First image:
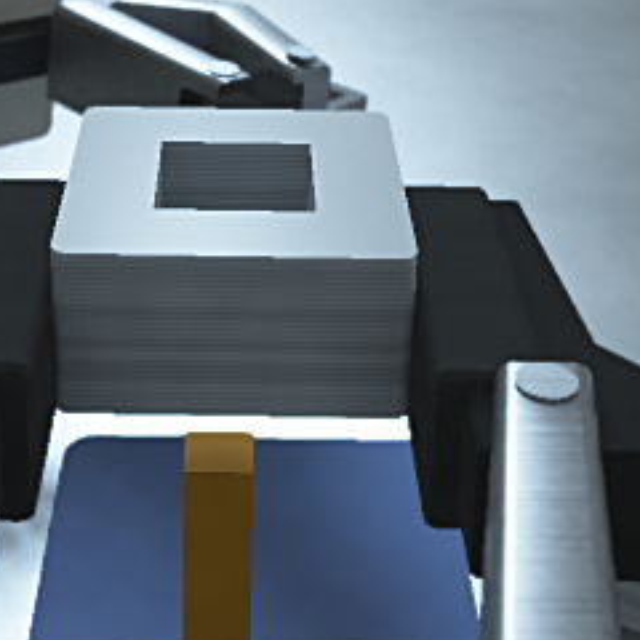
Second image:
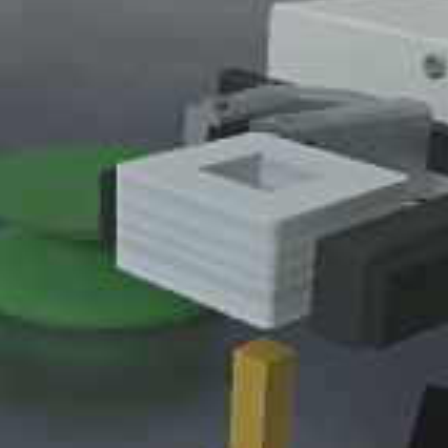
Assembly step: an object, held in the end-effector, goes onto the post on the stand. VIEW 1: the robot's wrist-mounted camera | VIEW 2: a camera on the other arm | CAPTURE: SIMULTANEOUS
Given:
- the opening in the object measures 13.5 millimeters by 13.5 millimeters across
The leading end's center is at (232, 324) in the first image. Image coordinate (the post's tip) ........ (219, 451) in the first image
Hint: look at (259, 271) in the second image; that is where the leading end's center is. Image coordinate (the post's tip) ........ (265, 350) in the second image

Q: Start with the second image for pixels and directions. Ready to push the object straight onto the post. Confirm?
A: Yes. It's lined up and straight, so push it straight on.
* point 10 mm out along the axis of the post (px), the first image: (220, 353)
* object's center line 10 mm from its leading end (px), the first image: (234, 223)
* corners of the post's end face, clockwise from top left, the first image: (185, 430), (253, 431), (253, 472), (183, 471)
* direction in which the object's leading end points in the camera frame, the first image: [-0.02, 0.96, 0.28]
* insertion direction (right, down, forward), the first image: [-0.02, 0.96, 0.27]
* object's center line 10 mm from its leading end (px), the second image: (263, 203)
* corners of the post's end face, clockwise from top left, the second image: (234, 349), (263, 337), (295, 351), (266, 364)
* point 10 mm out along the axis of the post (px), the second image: (268, 286)
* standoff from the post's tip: 12.3 mm
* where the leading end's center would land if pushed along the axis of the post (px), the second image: (255, 350)
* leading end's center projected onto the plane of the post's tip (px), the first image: (230, 444)

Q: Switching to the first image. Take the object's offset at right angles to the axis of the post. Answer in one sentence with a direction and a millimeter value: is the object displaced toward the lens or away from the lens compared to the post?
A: It is displaced 1.0 mm away from the lens.

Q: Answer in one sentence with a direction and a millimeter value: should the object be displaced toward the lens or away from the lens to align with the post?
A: It should be displaced 1.0 mm toward the lens.
